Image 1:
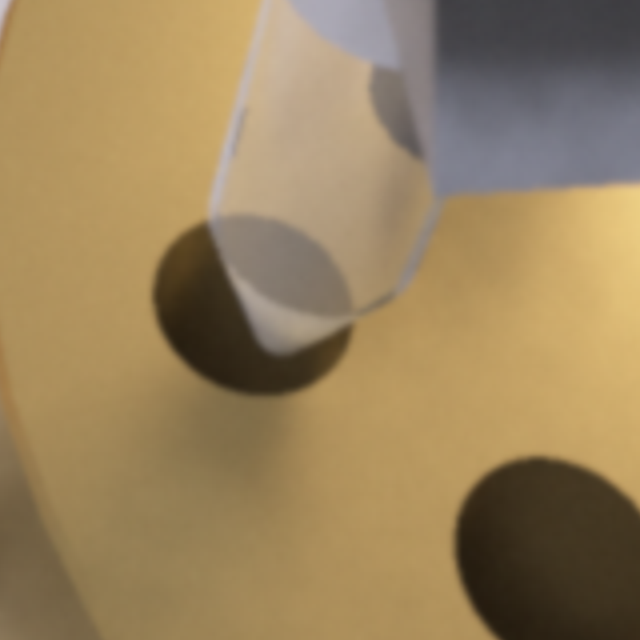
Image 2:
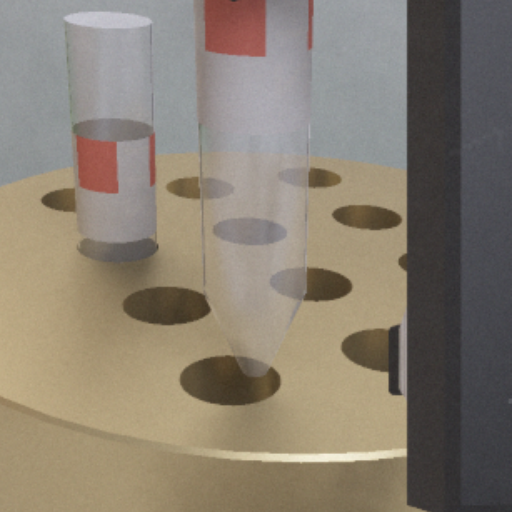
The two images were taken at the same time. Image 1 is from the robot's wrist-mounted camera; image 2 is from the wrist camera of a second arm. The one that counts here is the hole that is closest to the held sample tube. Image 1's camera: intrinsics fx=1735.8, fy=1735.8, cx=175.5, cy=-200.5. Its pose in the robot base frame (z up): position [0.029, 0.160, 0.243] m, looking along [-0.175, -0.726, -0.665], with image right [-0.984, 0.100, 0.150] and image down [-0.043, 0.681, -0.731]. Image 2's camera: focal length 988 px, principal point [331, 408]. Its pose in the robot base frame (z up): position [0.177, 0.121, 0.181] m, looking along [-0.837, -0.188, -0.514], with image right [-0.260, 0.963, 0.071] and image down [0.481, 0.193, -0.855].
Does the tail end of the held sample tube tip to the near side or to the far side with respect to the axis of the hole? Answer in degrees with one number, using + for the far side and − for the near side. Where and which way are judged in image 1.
2
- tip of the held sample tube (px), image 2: [254, 371]
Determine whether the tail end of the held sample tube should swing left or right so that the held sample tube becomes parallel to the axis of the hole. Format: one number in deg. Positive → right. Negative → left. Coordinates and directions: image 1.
1
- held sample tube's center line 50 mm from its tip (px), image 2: [254, 166]
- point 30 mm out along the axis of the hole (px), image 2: [233, 263]
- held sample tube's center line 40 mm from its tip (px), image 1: [353, 111]
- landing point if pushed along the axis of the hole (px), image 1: [276, 342]
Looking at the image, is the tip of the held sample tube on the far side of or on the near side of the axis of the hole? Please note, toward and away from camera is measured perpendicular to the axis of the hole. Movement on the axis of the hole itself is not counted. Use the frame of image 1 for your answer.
near side
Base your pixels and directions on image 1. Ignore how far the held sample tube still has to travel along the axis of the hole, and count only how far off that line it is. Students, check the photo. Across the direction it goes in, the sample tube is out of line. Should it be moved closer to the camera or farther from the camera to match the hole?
Farther
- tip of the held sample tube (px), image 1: [280, 331]
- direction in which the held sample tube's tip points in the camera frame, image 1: [-0.15, 0.76, 0.64]
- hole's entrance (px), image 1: [253, 301]
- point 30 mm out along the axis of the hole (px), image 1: [303, 151]
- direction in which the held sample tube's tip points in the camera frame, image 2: [-0.04, 0.86, 0.50]
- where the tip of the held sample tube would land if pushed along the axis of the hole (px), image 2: [254, 380]
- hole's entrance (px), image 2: [230, 379]
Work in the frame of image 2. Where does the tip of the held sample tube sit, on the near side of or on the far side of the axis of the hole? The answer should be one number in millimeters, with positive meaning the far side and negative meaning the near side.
0
